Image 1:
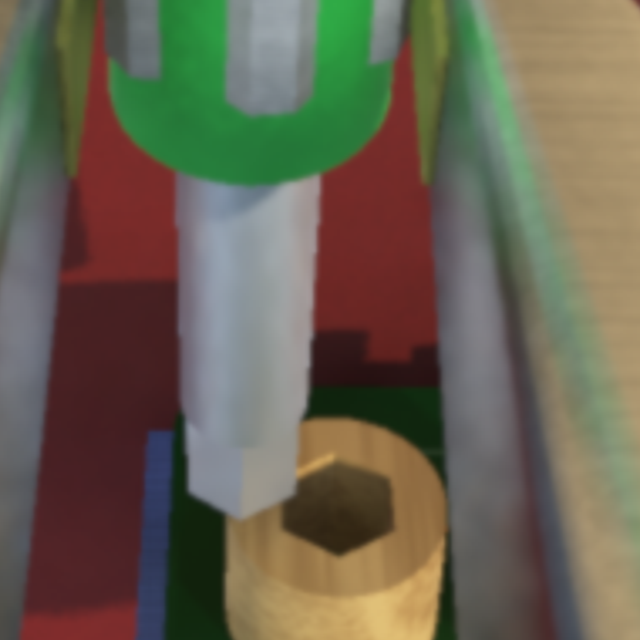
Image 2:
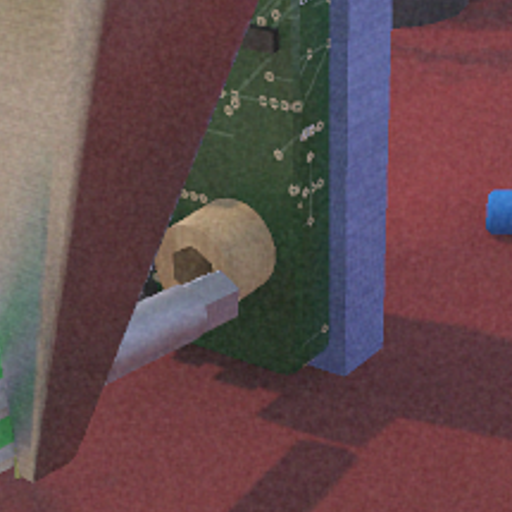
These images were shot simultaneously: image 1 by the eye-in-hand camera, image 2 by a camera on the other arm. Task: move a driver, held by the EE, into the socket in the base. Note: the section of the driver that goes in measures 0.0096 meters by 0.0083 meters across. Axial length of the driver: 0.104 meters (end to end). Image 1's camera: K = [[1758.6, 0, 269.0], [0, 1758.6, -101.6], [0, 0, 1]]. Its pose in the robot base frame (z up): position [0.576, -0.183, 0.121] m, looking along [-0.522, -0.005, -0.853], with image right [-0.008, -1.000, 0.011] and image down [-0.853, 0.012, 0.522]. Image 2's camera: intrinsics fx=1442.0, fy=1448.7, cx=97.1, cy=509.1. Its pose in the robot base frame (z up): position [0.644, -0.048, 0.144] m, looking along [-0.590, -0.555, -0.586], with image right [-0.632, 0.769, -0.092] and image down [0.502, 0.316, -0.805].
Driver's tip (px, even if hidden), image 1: (242, 469)
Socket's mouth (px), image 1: (337, 503)
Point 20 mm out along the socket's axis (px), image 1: (348, 318)
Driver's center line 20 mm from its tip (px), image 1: (245, 309)
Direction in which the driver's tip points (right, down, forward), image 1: [-0.02, 0.78, 0.63]
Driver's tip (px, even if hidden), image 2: (221, 295)
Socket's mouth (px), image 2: (192, 271)
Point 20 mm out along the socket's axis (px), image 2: (119, 319)
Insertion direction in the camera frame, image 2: [0.65, -0.49, 0.57]
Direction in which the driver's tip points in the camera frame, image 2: [0.66, -0.39, 0.64]
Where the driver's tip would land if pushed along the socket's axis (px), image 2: (227, 290)
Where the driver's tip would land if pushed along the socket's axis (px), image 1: (241, 486)

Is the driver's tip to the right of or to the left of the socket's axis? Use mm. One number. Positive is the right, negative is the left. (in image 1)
-8

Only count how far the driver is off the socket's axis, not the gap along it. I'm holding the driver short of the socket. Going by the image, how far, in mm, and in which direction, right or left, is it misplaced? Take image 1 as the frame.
8 mm, left

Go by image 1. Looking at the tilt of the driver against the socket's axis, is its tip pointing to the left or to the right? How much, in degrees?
0°

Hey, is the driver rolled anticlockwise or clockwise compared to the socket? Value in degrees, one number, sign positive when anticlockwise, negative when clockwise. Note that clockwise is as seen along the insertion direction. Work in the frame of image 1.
-1

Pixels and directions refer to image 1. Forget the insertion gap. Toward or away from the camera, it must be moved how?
Toward the camera

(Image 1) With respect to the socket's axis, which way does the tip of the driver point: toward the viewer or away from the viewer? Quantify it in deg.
7° away

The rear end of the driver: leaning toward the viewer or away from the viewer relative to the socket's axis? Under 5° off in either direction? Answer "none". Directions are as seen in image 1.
Toward

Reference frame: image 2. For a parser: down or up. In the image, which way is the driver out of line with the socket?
down
